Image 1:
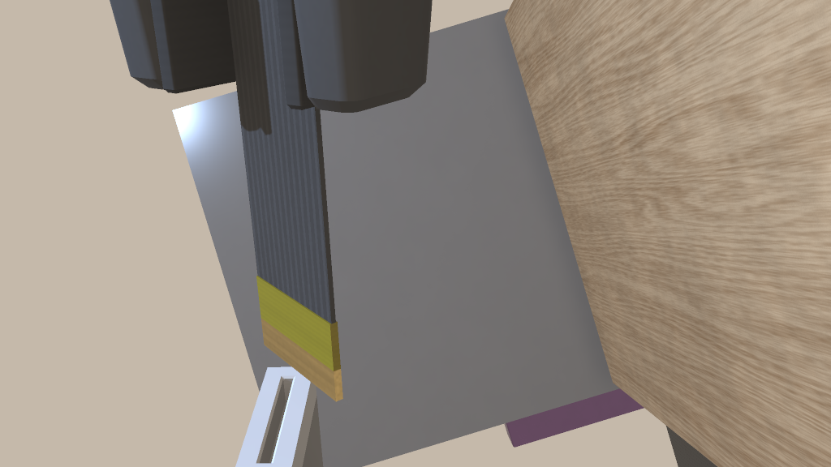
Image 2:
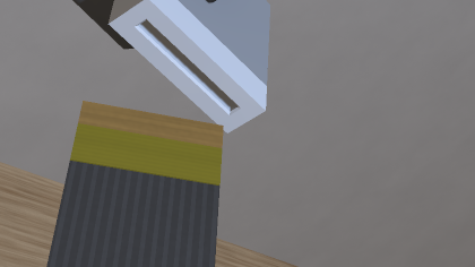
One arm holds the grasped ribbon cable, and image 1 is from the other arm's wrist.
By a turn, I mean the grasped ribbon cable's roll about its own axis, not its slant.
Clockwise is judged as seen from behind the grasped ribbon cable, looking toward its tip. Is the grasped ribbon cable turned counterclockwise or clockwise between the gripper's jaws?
Clockwise
